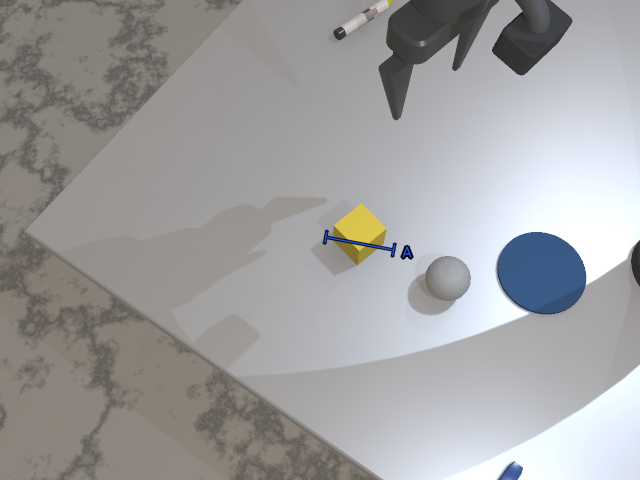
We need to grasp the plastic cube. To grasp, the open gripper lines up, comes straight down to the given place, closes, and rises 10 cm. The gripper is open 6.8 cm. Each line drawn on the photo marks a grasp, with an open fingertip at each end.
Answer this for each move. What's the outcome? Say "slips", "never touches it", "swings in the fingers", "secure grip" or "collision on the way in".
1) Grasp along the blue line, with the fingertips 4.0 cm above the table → never touches it
